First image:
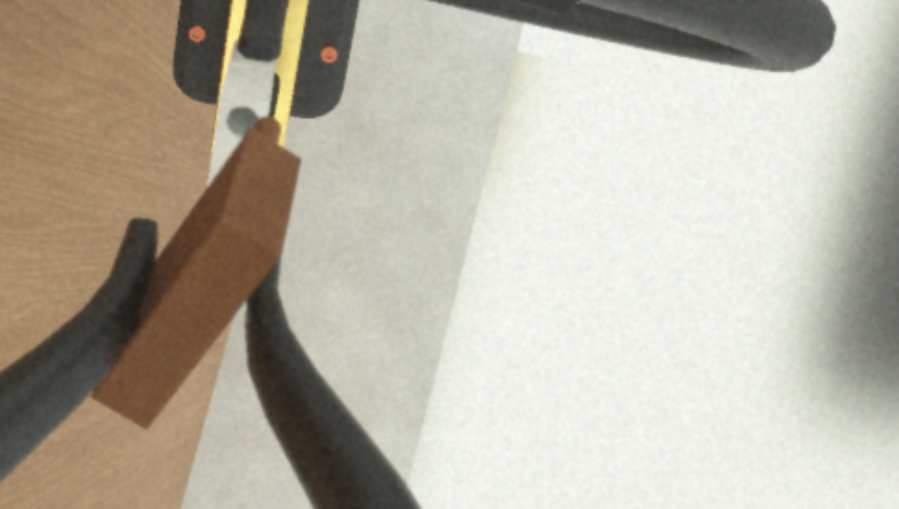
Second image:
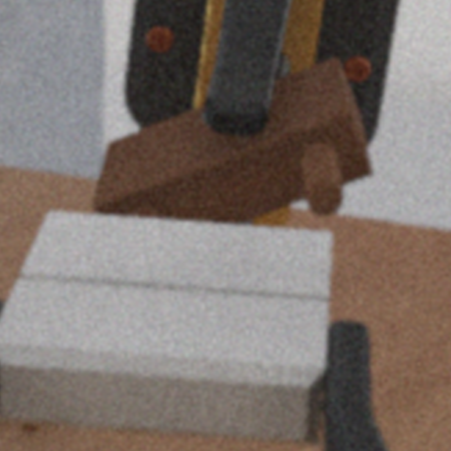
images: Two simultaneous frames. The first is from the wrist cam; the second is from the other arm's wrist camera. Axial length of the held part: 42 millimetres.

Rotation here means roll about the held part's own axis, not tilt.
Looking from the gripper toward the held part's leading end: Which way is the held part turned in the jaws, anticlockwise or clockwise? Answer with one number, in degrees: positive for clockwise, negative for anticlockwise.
29
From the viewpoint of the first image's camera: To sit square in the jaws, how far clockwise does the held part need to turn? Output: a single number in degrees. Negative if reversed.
-29
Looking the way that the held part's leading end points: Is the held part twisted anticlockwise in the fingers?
no
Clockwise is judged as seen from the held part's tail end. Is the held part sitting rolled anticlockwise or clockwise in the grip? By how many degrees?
29° clockwise
